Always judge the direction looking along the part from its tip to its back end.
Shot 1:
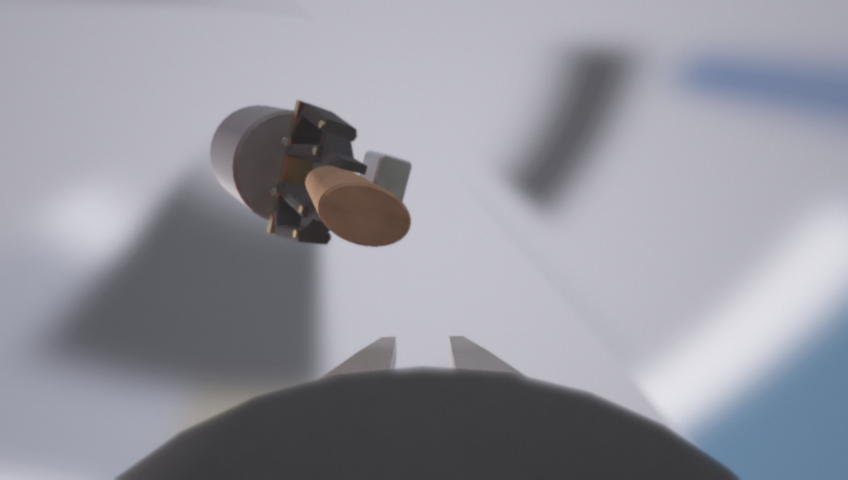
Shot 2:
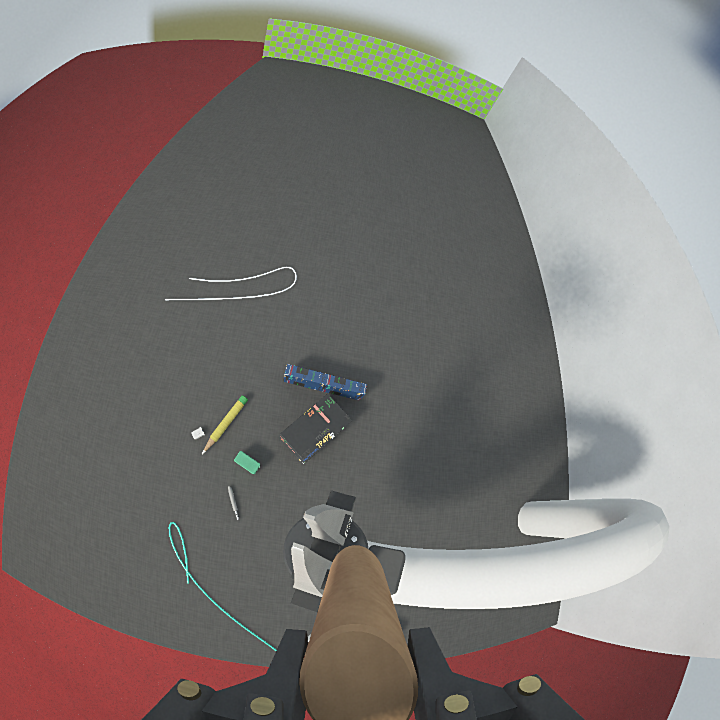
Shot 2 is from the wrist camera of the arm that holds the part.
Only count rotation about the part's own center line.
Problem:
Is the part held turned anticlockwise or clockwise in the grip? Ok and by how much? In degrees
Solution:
3° clockwise
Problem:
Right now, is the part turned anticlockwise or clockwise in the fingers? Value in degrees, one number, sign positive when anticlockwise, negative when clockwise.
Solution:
-3
